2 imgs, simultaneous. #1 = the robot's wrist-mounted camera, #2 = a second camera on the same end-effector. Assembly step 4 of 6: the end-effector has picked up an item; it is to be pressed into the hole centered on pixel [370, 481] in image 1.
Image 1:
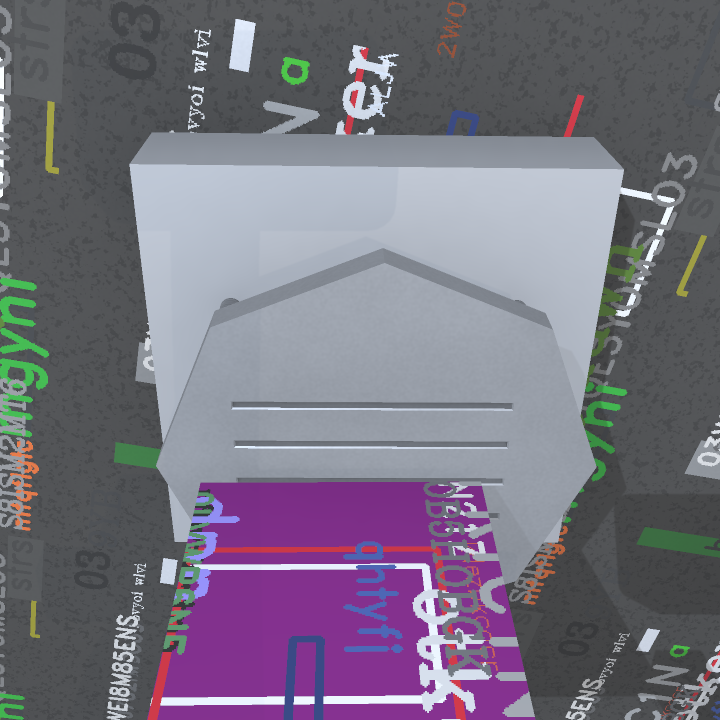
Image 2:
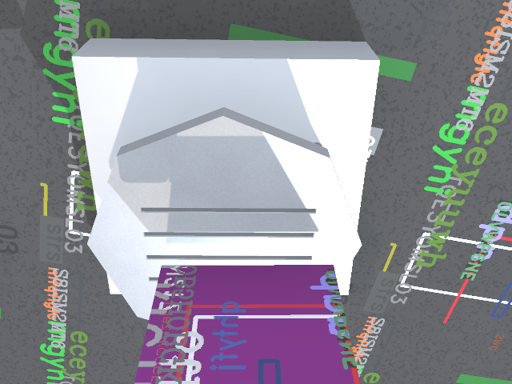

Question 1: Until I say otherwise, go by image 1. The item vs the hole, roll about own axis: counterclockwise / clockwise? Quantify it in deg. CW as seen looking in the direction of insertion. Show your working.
Across its tip, its midline runs from [208, 483] to [473, 482]
Matched to the hole, that would run from [207, 483] to [473, 483]
So it's rolled about 0°
Answer: 0°
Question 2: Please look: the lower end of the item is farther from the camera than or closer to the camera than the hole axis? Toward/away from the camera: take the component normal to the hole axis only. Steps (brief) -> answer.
Image 1: tip at [341, 483], hole at [370, 481]
Image 2: tip at [247, 265], hole at [229, 234]
Let g be the gap along the axis, d the offset away from image 1's camera, and s the offset to the right in image 1
s ≈ -5.9 mm
In image 1 it looks 0.1 mm out along the axis: 0.62 g + 0.79 d + 0.02 s = 0.1
In image 2 it looks 9.4 mm out along the axis: 0.57 g - 0.82 d + 0.07 s = 9.4
Solving: g = 8.3 mm, d = -6.2 mm
Answer: closer
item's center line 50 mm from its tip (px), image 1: [341, 702]
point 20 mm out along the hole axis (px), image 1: [373, 549]
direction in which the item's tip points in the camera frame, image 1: [-0.02, -0.50, 0.86]
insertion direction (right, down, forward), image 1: [-0.02, -0.50, 0.86]
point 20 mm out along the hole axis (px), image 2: [226, 274]
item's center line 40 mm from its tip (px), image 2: [247, 366]
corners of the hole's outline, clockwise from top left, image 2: [147, 232], [310, 233], [309, 236], [147, 236]
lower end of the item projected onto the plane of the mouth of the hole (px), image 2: [247, 250]
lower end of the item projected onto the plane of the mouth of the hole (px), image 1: [341, 457]
